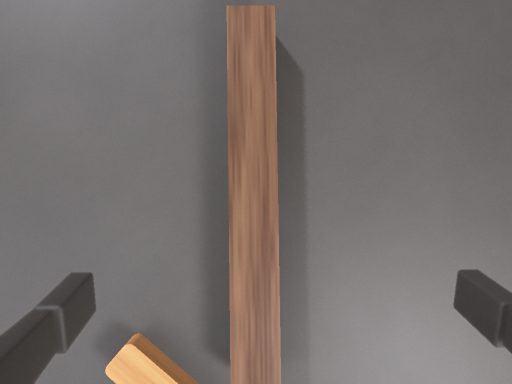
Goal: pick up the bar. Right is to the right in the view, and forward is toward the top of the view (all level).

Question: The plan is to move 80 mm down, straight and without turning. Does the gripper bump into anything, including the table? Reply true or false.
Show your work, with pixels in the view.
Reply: Path of the gripper's tip: (277, 290) to (263, 256)
Height above the table: 143 mm to 63 mm
Nothing is in the way.
Answer: false
